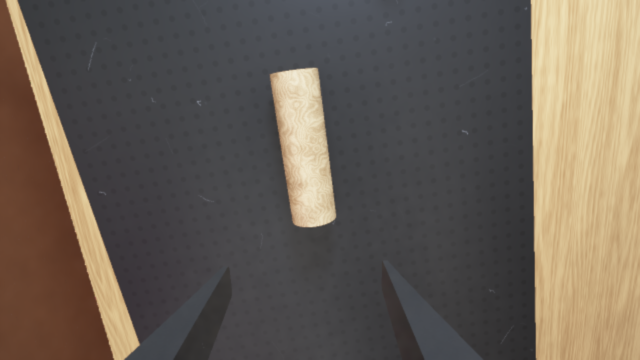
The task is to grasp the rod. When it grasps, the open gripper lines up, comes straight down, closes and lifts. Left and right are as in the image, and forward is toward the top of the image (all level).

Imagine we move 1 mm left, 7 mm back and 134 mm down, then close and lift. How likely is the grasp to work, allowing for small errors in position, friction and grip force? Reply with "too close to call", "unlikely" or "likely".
unlikely

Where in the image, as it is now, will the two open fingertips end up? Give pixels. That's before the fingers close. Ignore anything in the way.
(267, 208) and (354, 205)

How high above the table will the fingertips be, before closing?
33 mm

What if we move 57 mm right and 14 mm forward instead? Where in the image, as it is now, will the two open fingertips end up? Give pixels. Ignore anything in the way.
(340, 255) and (494, 250)

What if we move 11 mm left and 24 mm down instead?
(222, 258) and (356, 253)

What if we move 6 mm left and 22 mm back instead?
(222, 316) and (369, 311)

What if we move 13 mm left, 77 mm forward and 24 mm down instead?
(208, 126) and (356, 120)
